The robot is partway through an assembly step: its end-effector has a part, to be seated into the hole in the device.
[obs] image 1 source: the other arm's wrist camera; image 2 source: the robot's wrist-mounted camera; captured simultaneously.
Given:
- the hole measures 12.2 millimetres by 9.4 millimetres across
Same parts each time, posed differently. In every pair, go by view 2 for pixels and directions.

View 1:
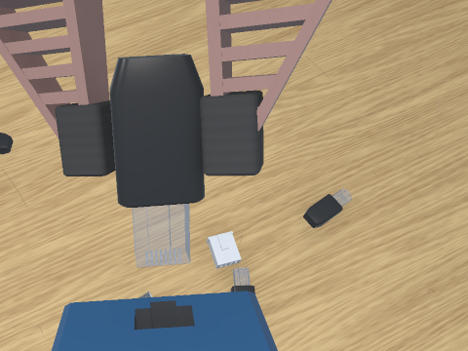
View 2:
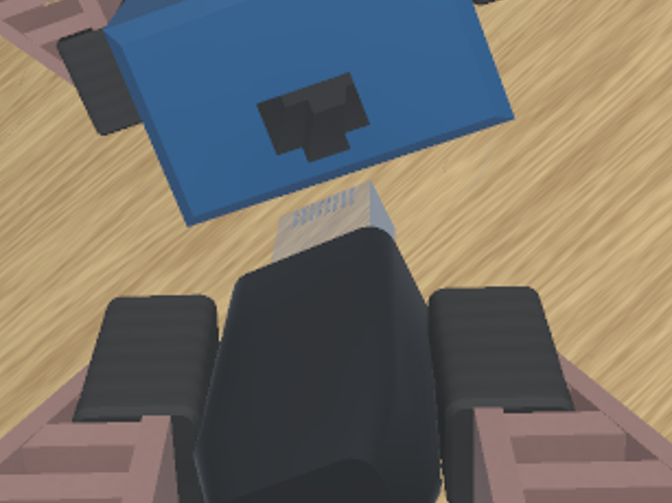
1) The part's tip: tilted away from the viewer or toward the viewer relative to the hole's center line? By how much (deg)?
Toward, 2°

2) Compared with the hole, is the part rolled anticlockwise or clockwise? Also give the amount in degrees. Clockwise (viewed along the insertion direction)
Anticlockwise, 5°

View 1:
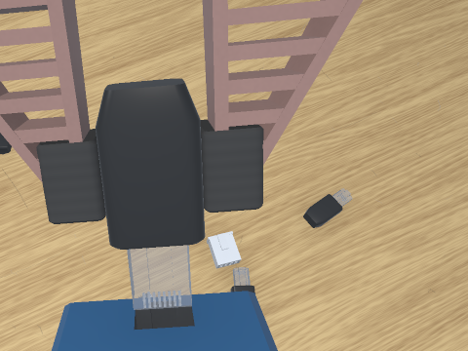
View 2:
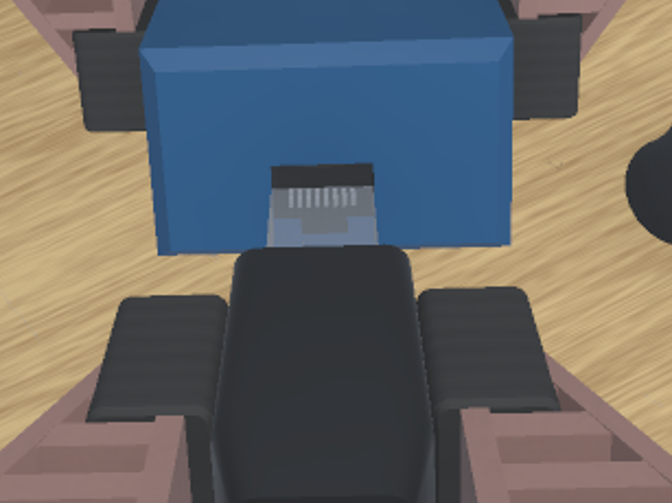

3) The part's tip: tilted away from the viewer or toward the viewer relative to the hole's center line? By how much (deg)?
0°

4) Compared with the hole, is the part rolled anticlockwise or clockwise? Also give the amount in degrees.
0°

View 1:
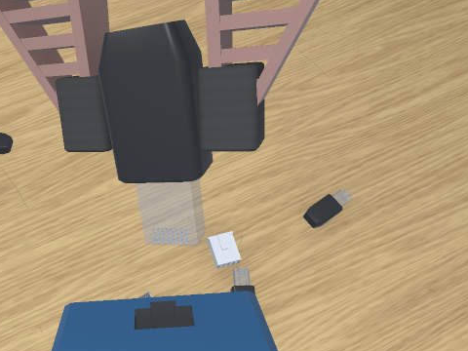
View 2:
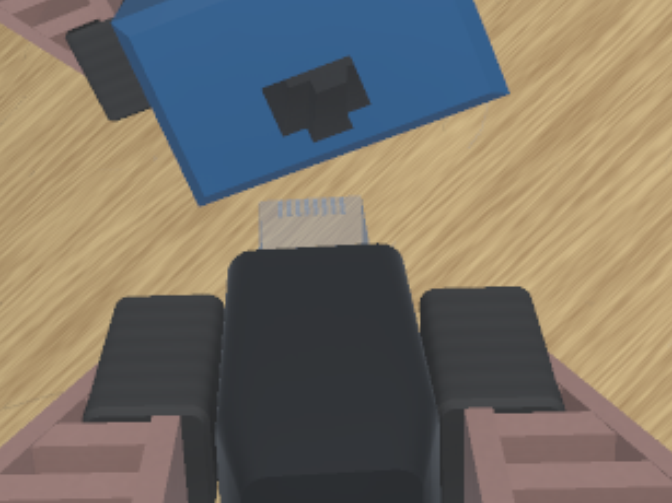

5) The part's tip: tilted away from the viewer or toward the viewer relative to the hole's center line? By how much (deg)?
Away, 2°

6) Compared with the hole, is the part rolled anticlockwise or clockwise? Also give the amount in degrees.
Clockwise, 20°
